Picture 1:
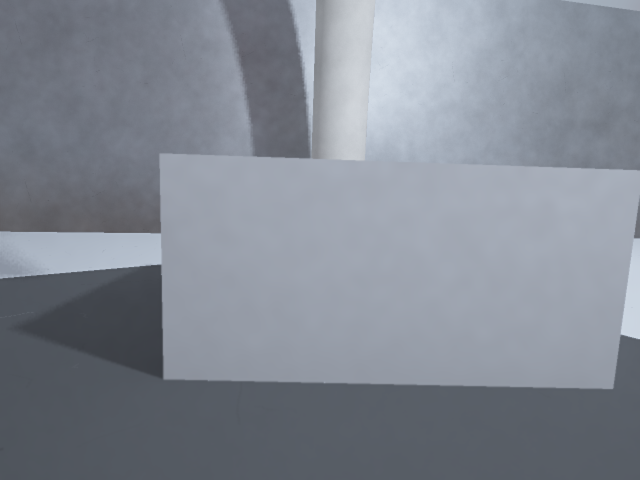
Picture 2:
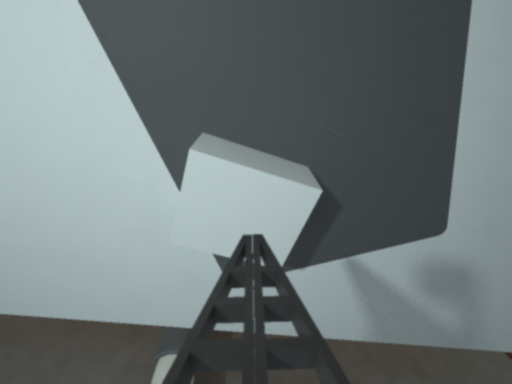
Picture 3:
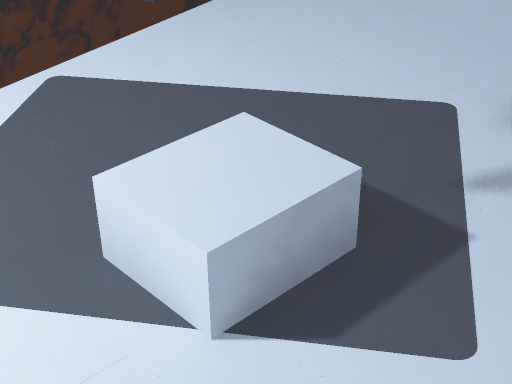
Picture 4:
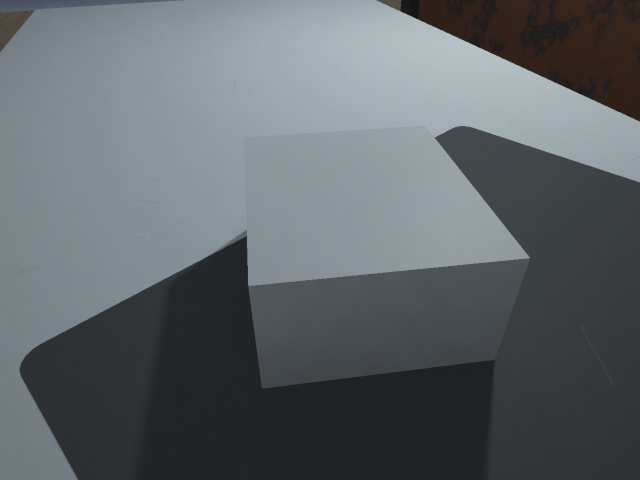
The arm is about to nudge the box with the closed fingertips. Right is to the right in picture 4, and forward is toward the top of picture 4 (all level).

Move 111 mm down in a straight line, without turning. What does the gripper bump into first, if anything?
The box
